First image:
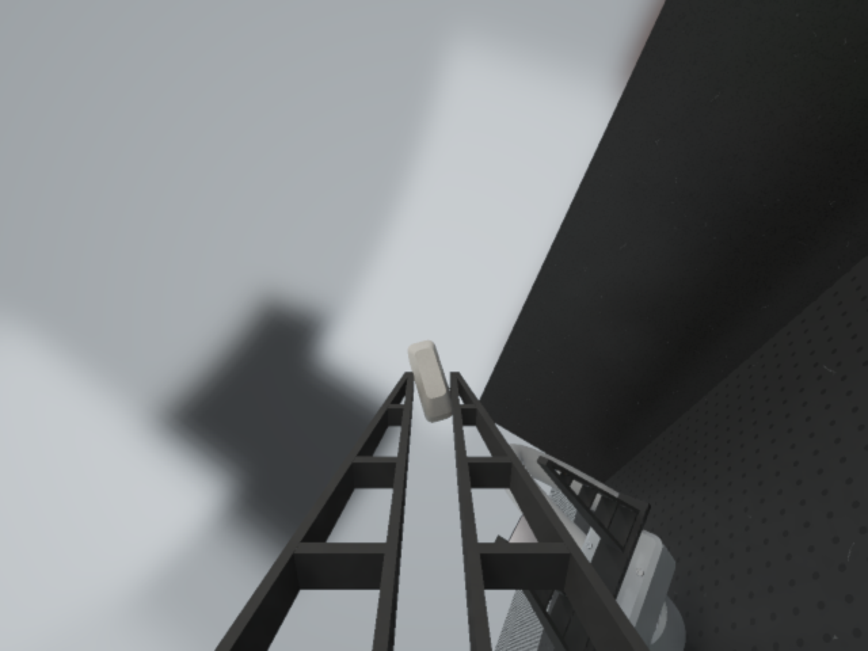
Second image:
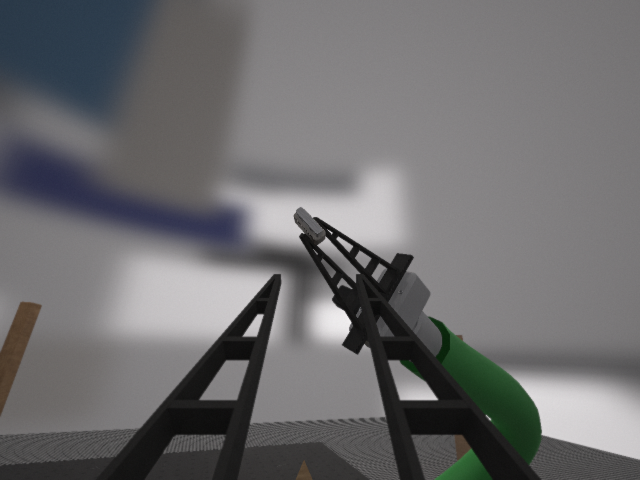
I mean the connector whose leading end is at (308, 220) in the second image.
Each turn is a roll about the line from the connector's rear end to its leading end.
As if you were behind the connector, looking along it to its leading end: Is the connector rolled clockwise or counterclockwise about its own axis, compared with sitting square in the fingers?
counterclockwise
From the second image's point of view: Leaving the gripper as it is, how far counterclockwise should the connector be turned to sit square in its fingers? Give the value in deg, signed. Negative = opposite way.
16
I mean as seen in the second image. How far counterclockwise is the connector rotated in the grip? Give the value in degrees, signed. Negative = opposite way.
-16
